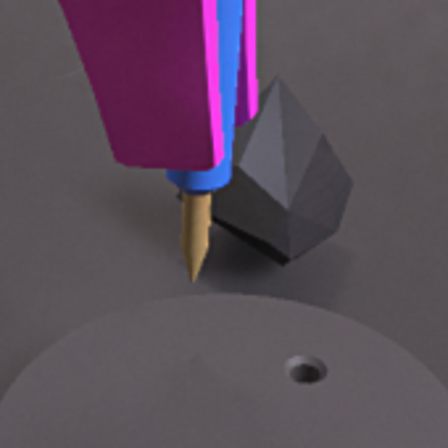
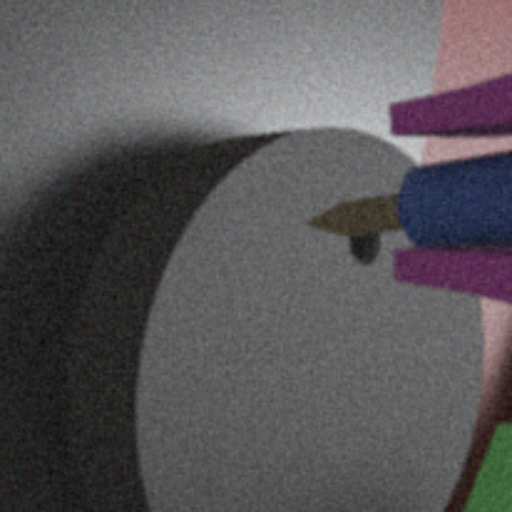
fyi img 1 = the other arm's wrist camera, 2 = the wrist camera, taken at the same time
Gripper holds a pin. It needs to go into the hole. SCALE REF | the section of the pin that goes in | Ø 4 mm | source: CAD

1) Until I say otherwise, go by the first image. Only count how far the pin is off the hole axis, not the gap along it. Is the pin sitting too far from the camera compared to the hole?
Yes

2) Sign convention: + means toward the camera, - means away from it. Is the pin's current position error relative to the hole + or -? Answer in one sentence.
The error is -.

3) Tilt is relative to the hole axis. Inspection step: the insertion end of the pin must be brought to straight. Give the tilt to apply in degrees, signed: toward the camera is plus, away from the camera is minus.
-5°

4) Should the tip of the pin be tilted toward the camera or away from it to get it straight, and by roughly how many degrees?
Away from the camera, 5°
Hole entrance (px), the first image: (305, 369)
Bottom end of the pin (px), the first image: (192, 281)
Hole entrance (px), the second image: (365, 242)
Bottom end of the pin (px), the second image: (308, 223)
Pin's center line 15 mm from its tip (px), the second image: (408, 210)
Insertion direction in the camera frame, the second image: [-0.53, 0.00, 0.85]
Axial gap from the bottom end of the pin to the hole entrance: 8.5 mm
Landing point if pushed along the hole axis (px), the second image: (259, 223)
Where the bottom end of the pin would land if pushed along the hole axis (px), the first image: (191, 325)
